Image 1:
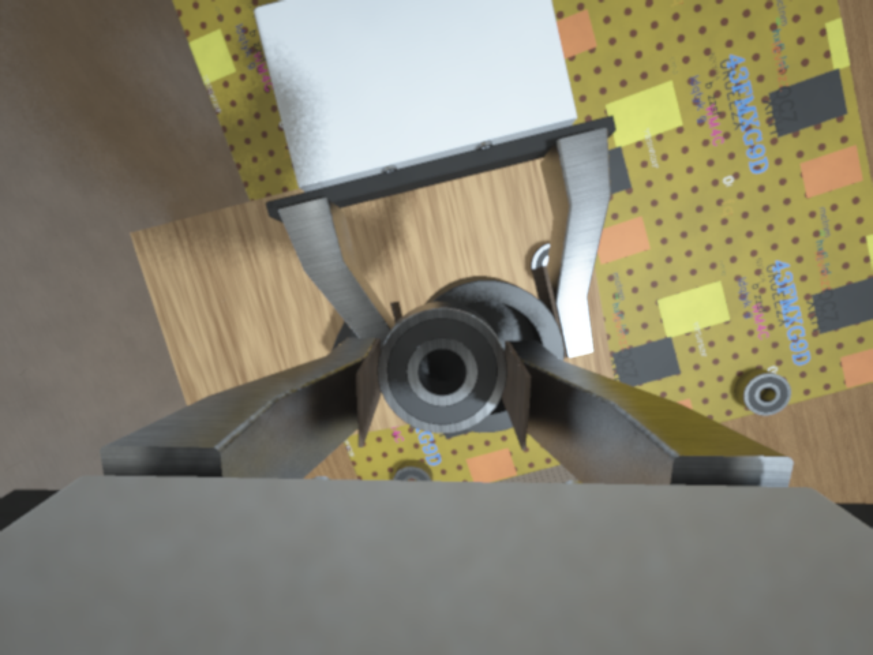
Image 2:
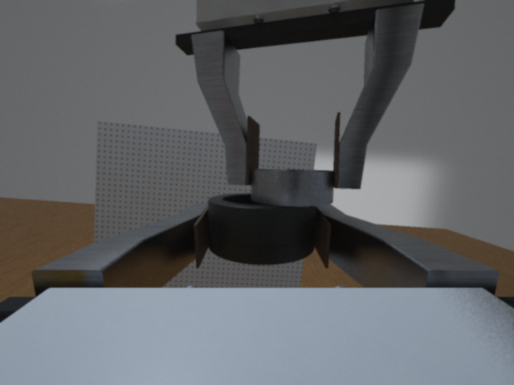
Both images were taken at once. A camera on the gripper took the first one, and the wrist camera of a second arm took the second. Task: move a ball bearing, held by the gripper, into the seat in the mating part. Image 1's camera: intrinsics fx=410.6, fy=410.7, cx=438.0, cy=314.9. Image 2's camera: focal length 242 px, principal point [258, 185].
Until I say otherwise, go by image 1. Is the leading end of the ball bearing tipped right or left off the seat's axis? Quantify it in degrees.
0 degrees
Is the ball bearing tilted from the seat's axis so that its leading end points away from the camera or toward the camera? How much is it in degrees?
0 degrees
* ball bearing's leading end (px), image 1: [441, 359]
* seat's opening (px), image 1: [485, 359]
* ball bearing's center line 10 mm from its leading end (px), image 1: [442, 367]
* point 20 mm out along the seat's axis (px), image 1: [493, 377]
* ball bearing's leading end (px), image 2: [291, 199]
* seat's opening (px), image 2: [261, 198]
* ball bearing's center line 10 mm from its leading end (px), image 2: [291, 179]
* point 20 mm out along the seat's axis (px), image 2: [262, 159]
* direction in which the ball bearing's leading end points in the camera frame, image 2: [-0.01, 1.00, 0.08]
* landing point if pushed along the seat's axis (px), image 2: [291, 200]
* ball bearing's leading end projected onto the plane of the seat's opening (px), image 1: [441, 359]
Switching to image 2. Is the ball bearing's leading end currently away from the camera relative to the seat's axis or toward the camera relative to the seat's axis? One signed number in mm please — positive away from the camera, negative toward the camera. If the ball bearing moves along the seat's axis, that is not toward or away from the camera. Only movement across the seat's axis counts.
-2.3
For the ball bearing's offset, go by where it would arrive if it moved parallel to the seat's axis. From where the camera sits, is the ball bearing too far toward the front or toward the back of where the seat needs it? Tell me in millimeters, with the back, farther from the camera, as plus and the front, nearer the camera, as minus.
-2.3 mm
